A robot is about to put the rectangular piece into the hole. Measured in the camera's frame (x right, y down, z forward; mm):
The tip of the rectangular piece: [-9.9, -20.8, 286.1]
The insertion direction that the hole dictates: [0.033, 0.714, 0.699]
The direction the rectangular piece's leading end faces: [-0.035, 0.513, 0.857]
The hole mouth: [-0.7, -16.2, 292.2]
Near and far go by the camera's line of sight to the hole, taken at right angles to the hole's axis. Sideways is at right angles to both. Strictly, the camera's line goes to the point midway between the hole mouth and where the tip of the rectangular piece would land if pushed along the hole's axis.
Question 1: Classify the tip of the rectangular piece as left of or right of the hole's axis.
Left
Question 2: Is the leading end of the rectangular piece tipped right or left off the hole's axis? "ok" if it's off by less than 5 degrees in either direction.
ok
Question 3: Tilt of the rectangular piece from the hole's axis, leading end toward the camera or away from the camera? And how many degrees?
Away, 15 degrees
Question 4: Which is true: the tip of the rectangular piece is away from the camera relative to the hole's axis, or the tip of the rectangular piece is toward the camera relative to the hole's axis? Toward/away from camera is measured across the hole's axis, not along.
Toward
